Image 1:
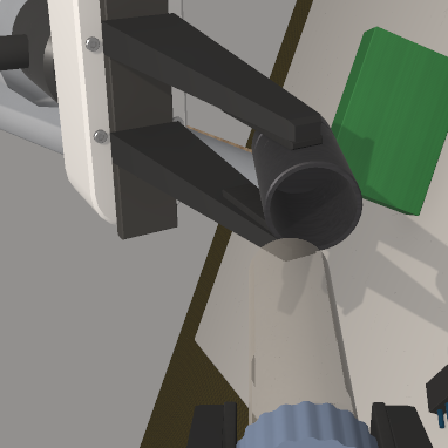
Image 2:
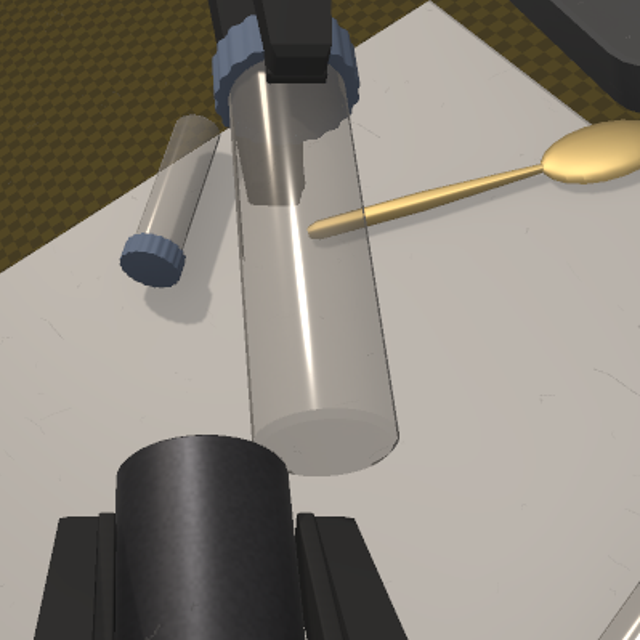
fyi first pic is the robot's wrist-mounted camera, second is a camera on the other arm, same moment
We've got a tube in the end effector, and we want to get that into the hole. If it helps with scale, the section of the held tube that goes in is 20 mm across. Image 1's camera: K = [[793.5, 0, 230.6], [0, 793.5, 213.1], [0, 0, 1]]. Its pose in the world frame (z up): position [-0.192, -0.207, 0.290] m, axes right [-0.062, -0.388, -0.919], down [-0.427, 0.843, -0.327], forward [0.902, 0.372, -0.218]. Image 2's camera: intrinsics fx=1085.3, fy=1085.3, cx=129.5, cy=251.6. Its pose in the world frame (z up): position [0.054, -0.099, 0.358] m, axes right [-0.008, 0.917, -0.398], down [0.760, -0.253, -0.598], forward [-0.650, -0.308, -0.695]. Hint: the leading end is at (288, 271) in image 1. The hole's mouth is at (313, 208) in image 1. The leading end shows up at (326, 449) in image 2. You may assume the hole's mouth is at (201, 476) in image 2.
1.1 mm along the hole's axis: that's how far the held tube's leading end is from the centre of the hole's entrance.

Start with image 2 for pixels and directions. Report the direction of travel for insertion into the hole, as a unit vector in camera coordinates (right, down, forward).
[0.00, 0.77, -0.64]
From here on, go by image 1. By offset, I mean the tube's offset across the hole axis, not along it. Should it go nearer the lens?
Yes
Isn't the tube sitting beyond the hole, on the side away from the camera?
Yes
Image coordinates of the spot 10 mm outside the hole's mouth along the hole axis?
(319, 226)
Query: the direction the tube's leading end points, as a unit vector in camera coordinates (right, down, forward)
[0.02, -0.42, 0.91]
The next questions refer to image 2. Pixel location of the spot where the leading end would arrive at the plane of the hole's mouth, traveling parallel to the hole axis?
(327, 456)
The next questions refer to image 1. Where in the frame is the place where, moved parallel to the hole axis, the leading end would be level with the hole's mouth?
(288, 269)
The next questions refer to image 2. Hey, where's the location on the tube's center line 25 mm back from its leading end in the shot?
(309, 296)
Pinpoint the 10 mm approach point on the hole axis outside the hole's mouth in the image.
(198, 414)
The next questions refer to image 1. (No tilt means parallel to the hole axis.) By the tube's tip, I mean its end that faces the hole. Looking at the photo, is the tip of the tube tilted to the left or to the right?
To the right.
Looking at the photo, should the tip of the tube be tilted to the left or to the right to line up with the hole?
To the left.
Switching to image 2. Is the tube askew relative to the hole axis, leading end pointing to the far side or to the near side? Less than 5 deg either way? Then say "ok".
ok
